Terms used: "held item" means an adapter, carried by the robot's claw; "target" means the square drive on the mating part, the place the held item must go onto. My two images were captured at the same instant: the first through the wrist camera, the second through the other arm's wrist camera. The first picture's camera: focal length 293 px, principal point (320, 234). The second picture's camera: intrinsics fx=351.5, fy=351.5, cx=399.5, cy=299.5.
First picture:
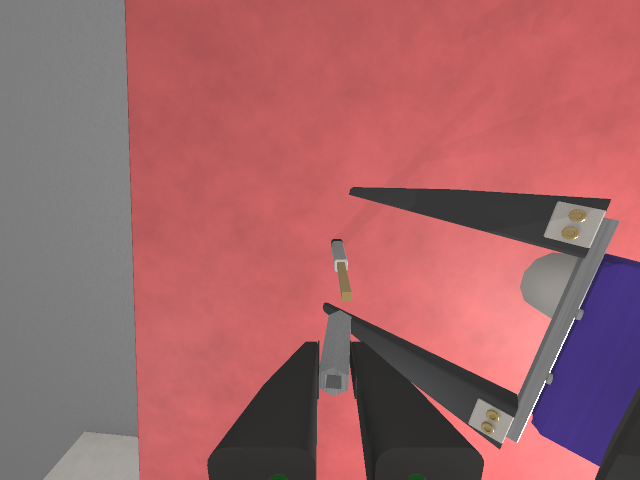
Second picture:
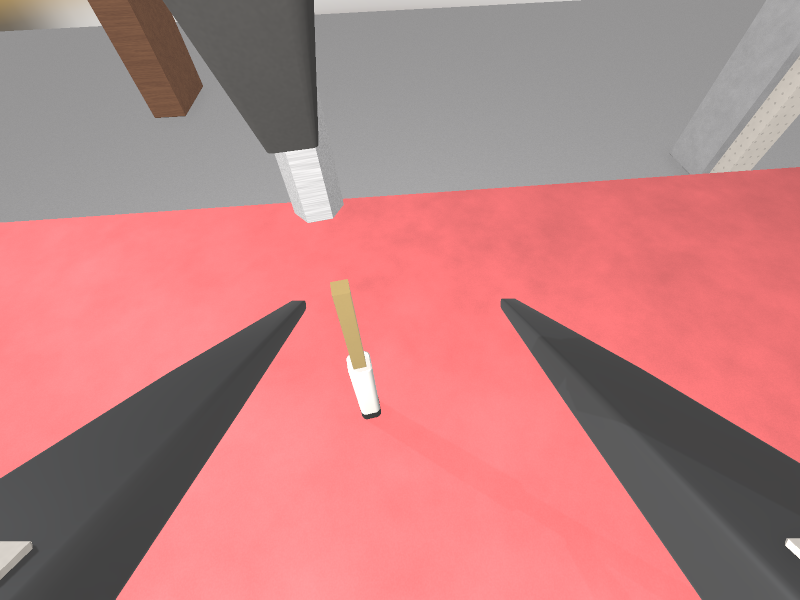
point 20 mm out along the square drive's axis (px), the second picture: (329, 245)
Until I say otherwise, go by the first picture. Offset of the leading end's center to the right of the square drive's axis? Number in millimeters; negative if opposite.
-6.3
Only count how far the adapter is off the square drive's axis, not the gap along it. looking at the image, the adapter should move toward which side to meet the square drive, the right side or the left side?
the right side
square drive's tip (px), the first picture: (346, 296)
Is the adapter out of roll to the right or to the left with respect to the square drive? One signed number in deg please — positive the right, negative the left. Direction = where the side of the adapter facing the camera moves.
0.6
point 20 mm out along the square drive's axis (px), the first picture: (349, 312)
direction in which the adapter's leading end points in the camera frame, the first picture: [0.12, -0.28, 0.95]
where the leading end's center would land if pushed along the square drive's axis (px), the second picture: (336, 274)
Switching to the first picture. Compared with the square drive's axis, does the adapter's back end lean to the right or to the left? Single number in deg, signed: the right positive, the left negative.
-7.3
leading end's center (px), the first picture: (339, 321)
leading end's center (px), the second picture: (319, 209)
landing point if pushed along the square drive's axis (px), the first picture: (337, 297)
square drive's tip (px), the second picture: (340, 287)
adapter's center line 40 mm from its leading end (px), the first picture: (334, 374)
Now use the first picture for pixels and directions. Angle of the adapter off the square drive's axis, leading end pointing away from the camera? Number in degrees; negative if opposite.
-0.6
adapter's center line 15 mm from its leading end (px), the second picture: (305, 159)
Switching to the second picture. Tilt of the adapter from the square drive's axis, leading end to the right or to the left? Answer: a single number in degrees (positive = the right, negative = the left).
1.2
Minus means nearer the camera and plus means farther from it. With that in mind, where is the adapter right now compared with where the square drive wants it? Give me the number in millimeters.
+6.3 mm
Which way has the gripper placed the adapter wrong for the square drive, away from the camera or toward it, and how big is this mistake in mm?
Away from the camera, 6.3 mm.
